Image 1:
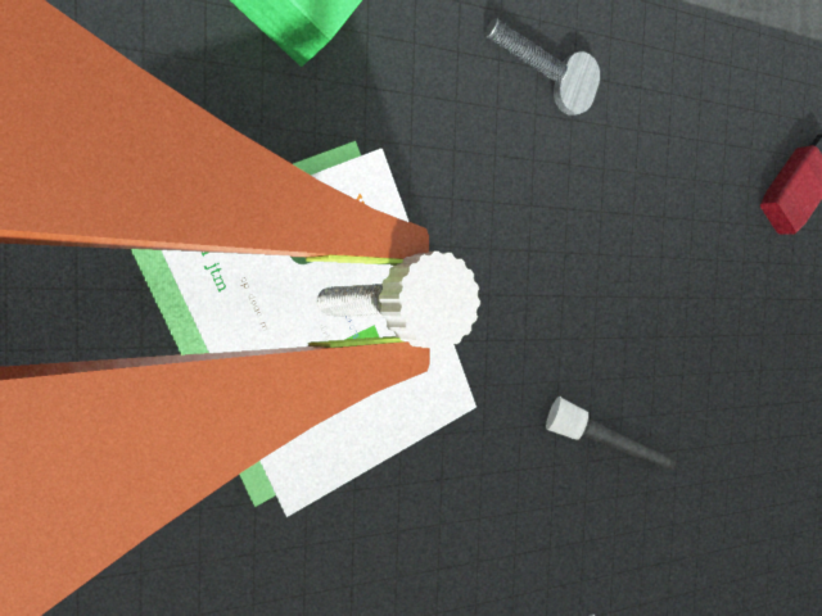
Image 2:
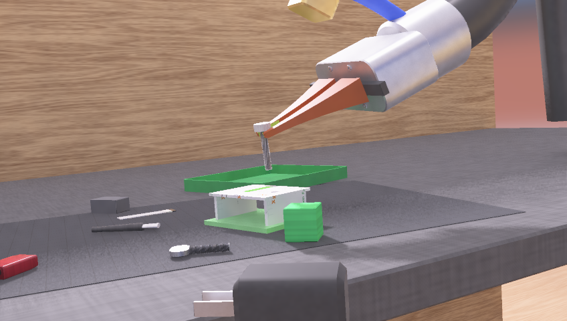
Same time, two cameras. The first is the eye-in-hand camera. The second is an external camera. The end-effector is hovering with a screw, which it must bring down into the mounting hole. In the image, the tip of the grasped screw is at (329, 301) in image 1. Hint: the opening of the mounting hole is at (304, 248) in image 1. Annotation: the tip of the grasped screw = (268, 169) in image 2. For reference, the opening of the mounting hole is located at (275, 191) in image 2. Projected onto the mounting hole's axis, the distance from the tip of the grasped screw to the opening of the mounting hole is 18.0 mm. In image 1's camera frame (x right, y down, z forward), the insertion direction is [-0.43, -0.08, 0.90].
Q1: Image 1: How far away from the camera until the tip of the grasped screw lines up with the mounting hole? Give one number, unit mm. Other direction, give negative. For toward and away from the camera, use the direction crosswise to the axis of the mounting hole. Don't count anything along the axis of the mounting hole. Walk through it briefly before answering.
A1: Image 1: tip at (329, 301), mounting hole at (304, 248)
Image 2: tip at (268, 169), mounting hole at (275, 191)
Let g be the gap along the axis, d the offset away from image 1's camera, and s the offset downward in image 1
s ≈ 10.7 mm
In image 1 it looks 4.4 mm out along the axis: 0.28 g + 0.95 d - 0.12 s = 4.4
In image 2 it looks 19.2 mm out along the axis: 0.99 g - 0.04 d + 0.13 s = 19.2
Solving: g = 18.0 mm, d = 0.7 mm
Answer: -0.7
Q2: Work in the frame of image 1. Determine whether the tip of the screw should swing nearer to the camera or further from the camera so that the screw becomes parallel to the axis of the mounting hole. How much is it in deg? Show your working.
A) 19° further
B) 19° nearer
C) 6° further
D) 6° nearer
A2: If it were straight, the screw would be seen about 19° from end-on
It's seen about 25° from end-on
Its rear end leans 25 - 19 = 6° further from the camera, so its tip points nearer to the camera
Answer: C
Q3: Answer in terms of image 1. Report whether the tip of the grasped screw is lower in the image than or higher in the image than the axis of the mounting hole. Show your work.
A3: Tip at (329, 301), mounting hole at (304, 248)
Gap along the axis ≈ 18.0 mm
Pushed straight in, it lands at (304, 296)
Its miss has a component of 47.9 px toward the bottom of the picture
Scale that way ≈ 4.48 px/mm
Offset = 47.9 / 4.48 = 10.7 mm
Answer: lower
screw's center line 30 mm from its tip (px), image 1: (408, 300)
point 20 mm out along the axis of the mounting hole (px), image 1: (332, 247)
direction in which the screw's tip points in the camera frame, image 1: [-0.53, -0.01, 0.85]
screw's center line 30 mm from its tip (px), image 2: (263, 134)
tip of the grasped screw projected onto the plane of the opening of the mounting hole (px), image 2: (270, 190)
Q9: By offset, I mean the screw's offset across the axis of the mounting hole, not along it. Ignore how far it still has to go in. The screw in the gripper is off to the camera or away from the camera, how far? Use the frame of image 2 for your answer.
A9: Away from the camera, 10.0 mm.
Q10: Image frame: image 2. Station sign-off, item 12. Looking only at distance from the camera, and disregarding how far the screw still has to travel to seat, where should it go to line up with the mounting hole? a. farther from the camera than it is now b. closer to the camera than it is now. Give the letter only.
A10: b
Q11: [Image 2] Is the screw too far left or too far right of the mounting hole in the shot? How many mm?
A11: Left, 3.9 mm
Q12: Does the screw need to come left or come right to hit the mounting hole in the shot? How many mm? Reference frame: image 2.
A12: Right, 3.9 mm
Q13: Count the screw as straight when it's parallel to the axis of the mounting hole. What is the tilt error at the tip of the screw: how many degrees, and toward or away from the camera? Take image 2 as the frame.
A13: 6° away from the camera
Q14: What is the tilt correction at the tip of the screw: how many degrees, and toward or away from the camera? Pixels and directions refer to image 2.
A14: 6° toward the camera
